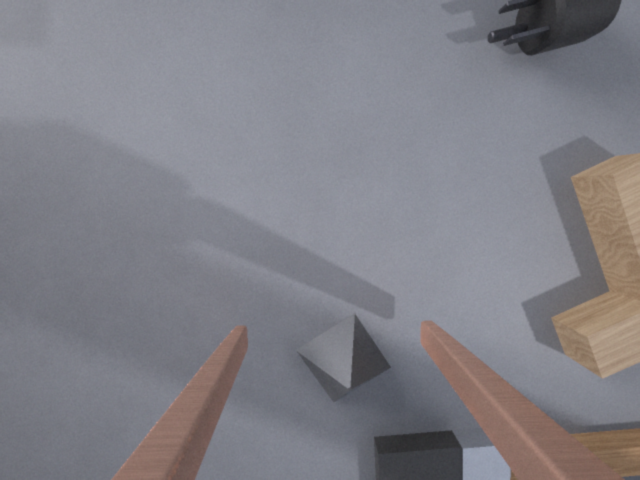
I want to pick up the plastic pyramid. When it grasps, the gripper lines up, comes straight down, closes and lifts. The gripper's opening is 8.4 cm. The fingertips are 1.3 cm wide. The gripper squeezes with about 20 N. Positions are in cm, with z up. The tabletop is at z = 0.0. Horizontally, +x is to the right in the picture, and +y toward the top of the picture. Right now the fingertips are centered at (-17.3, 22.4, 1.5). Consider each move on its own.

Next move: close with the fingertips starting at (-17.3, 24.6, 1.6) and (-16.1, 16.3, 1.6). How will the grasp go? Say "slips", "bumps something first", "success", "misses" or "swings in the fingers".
slips

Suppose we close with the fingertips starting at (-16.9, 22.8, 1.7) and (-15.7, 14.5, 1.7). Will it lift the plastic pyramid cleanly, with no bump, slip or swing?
No.
